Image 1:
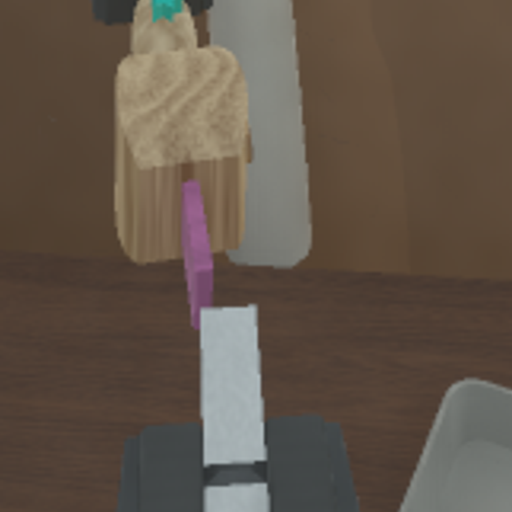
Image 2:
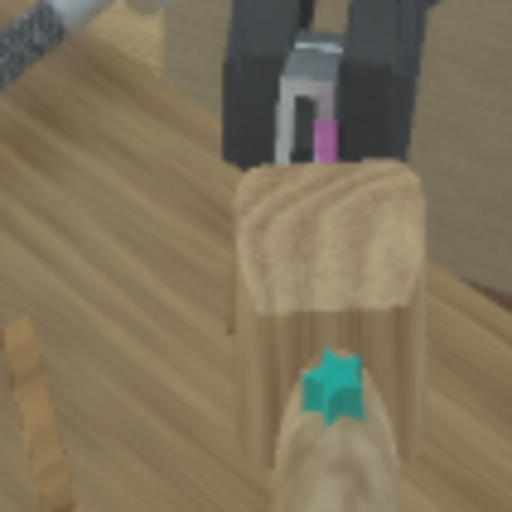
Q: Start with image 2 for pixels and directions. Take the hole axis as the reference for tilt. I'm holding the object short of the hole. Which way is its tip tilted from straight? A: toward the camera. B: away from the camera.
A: A
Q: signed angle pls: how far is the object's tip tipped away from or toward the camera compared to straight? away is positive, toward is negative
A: -14°
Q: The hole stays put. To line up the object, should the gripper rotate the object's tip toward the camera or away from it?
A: Rotate the tip 14° away from the camera.
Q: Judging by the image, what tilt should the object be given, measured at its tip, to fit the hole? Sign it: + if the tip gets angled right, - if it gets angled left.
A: 11°
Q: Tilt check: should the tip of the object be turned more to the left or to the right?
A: right
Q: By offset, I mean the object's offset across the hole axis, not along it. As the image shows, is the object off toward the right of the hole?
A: Yes
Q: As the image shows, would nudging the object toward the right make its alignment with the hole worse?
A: Yes
